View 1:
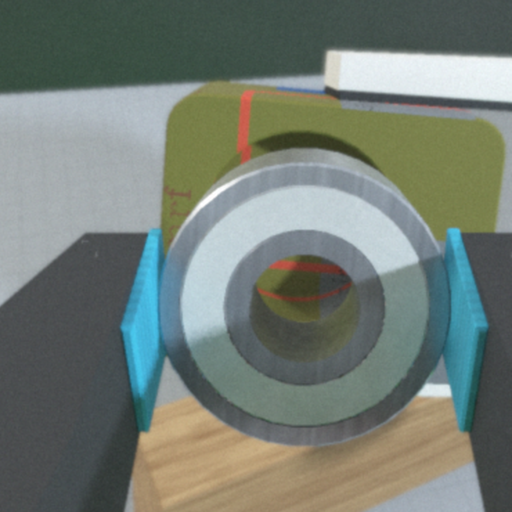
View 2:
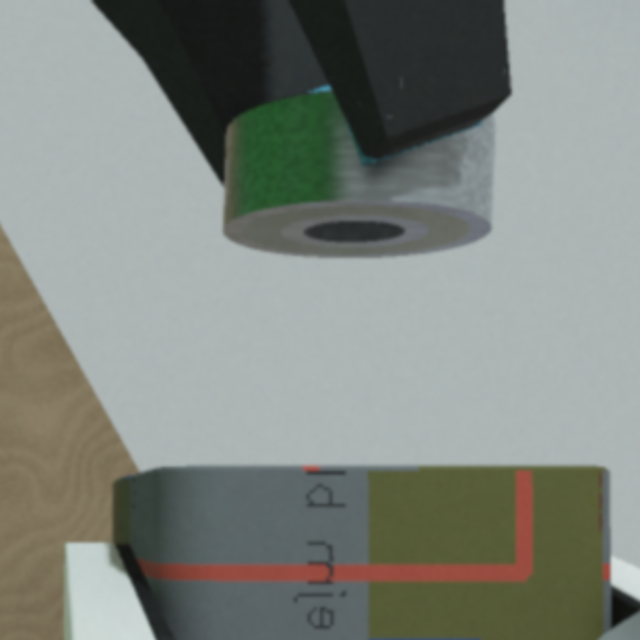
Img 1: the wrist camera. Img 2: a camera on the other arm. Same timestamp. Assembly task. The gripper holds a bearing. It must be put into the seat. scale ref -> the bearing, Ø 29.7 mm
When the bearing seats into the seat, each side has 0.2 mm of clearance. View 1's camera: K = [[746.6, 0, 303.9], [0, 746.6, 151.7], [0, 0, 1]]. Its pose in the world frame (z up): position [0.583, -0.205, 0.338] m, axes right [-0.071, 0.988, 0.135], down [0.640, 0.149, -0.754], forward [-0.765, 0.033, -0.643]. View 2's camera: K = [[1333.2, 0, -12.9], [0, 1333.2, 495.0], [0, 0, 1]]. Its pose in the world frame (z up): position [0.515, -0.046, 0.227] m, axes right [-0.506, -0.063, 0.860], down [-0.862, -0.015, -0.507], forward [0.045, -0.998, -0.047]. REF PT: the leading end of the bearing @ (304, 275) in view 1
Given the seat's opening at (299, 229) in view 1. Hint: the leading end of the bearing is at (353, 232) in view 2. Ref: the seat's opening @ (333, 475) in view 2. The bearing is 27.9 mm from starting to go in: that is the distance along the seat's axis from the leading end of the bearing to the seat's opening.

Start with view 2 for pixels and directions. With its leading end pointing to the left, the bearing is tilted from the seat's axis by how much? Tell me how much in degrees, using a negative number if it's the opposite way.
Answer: 2.5

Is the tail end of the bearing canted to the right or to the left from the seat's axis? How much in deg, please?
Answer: Right, 2.5°

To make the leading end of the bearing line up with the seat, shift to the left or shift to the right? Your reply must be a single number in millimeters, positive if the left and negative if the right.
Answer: 2.4

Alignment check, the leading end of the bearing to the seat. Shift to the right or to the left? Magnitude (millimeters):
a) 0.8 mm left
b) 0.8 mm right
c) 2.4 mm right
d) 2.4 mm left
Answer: d

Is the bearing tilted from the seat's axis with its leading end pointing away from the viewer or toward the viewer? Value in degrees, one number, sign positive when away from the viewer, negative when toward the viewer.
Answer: -1.0

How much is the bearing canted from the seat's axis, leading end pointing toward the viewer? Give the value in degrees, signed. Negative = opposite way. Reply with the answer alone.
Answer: 1.0
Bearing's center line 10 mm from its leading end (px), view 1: (304, 303)
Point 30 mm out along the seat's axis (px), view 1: (299, 301)
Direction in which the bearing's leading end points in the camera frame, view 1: [-0.01, -0.12, 0.99]
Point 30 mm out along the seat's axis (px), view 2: (332, 214)
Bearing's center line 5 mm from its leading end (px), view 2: (355, 188)
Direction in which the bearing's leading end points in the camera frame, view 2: [-0.05, 1.00, -0.02]
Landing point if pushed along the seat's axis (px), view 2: (354, 475)
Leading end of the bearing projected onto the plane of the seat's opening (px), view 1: (302, 214)

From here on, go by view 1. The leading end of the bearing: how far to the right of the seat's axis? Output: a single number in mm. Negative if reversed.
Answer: 0.6

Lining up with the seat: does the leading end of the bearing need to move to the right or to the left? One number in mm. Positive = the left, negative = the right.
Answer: 0.6

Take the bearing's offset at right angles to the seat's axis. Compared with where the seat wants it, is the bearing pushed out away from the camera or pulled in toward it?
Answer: Pulled in

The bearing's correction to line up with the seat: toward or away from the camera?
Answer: Away
